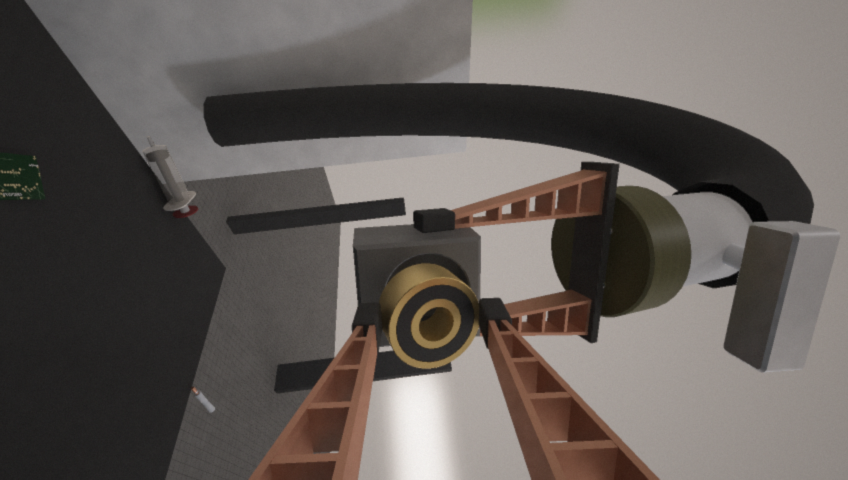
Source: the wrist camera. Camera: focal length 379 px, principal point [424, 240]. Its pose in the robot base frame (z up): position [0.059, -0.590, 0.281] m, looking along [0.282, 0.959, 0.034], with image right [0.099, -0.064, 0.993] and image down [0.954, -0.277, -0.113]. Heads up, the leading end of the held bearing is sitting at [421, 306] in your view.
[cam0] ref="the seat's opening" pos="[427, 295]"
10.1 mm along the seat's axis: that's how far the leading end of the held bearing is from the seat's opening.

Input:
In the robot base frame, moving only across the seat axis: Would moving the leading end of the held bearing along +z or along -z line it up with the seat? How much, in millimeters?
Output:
4.5 mm +z

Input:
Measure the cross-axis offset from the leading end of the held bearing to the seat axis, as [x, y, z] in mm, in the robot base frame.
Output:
[0.0, 0.4, 4.5]

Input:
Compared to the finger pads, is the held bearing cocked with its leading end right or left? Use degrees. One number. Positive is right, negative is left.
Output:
-18

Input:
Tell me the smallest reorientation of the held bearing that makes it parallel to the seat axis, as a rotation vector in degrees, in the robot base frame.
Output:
[11, 0, 0]

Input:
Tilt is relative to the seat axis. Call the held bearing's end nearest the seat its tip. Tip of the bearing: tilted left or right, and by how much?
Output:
Left by 10°

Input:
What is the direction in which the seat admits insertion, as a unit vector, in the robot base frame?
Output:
[0.00, 1.00, -0.09]

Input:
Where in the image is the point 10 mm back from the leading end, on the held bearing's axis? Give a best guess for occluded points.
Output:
[429, 315]

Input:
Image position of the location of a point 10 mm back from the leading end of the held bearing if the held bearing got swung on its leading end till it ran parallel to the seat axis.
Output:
[425, 316]

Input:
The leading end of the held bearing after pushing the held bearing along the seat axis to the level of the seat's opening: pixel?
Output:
[418, 296]
